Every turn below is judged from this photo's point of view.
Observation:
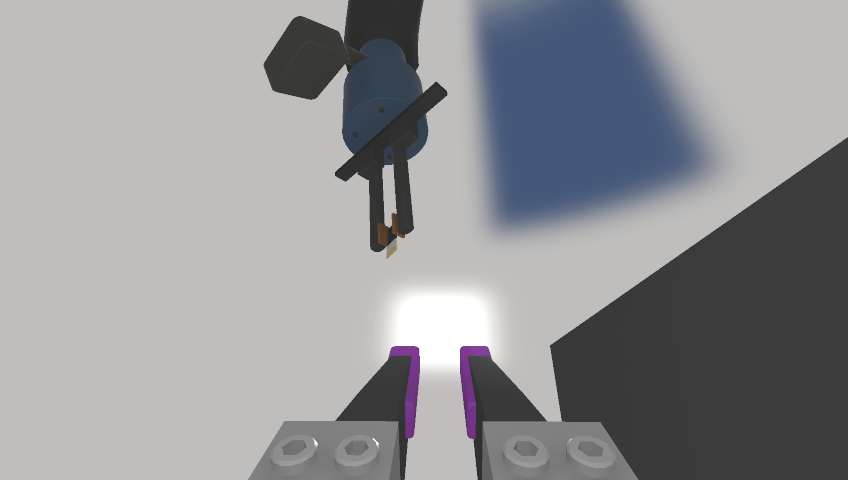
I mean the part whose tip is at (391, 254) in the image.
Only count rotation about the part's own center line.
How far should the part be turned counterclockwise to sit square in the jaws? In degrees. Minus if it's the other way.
-12.5
